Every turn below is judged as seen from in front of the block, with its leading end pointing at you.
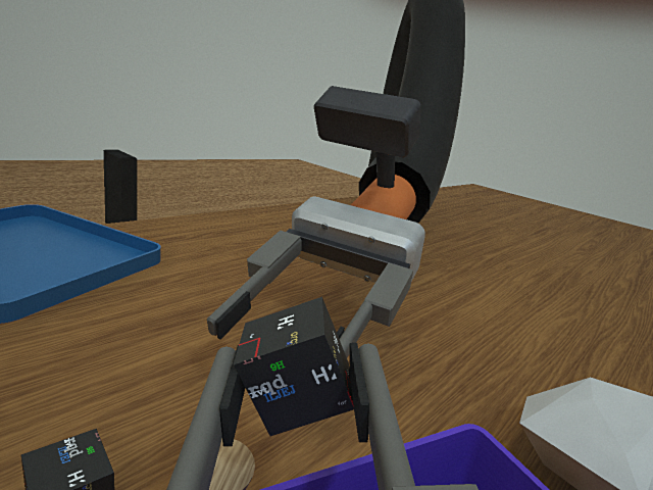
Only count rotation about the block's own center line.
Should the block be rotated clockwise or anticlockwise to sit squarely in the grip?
anticlockwise

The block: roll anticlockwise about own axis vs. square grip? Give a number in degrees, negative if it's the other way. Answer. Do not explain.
-20
